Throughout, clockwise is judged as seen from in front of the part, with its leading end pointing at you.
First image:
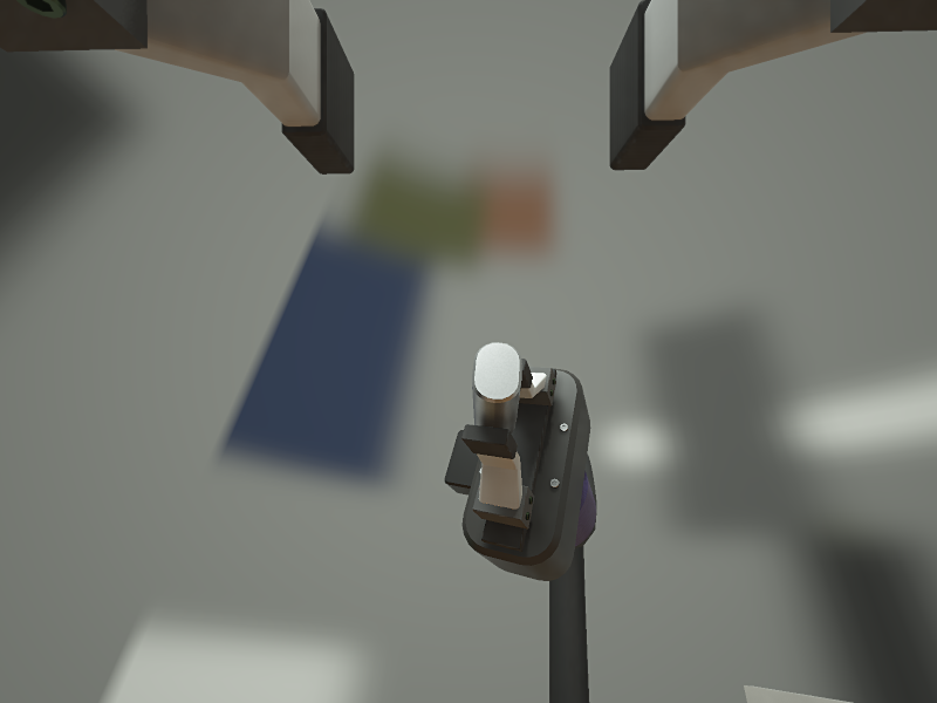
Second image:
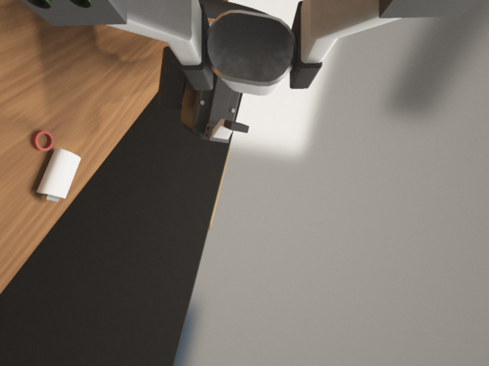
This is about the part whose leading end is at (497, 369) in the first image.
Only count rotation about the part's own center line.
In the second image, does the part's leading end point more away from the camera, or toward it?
away
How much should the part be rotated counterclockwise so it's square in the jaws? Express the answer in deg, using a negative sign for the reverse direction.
-10.0
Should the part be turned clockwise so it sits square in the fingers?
yes
